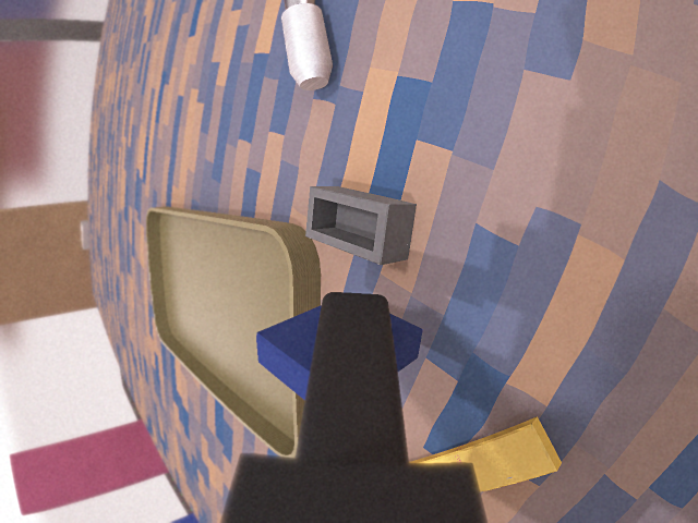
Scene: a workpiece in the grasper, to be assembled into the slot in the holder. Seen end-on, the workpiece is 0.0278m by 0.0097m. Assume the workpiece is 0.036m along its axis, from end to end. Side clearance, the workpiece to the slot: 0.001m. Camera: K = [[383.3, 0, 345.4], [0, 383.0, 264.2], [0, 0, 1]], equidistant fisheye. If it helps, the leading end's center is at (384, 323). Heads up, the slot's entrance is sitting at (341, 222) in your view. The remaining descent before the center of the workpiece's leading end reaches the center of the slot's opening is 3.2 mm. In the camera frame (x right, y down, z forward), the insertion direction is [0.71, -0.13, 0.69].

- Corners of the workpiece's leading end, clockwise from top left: (353, 296), (421, 329), (417, 352), (352, 317)
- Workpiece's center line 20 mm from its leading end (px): (335, 349)
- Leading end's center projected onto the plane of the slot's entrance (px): (390, 320)
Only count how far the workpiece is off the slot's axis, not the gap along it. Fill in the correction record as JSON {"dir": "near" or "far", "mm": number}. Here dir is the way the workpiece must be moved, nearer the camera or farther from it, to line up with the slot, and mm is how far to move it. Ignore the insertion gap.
{"dir": "far", "mm": 12.3}
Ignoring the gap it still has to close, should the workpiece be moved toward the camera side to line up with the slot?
No
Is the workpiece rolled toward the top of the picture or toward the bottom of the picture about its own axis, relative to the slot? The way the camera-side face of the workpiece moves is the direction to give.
Down
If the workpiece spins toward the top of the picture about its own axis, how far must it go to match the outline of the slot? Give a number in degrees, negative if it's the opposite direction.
2
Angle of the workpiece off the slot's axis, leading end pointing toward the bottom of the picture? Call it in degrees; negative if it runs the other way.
-7
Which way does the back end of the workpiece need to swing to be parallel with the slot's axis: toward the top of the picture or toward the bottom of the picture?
Up
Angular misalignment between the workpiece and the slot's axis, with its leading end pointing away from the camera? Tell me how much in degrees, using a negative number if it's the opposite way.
-1
